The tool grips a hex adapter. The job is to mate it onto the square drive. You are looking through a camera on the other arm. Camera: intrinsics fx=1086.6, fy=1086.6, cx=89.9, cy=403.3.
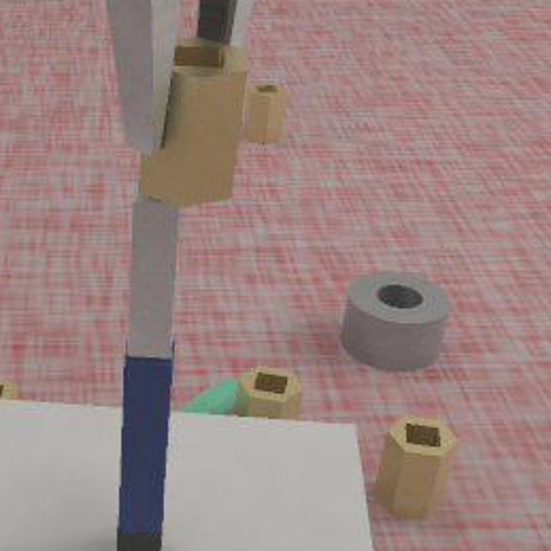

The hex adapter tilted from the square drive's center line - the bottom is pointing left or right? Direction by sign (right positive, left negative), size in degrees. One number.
-2
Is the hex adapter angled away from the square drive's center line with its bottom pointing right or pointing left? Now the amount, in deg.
2° left
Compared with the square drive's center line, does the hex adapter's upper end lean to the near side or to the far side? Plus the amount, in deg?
1° to the near side
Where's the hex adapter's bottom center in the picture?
(184, 183)
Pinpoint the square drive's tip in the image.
(158, 187)
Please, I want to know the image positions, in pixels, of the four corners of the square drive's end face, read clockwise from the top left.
(139, 177), (179, 179), (177, 196), (137, 194)
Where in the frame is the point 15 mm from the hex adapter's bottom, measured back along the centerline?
(191, 111)
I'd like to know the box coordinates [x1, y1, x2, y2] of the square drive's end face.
[137, 177, 179, 196]
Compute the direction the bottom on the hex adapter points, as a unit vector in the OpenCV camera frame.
[-0.04, 0.79, 0.61]
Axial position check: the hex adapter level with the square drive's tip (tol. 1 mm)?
Yes
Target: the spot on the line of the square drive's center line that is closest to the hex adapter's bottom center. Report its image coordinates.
(158, 183)
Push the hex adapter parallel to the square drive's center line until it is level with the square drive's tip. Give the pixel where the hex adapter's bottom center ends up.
(184, 187)
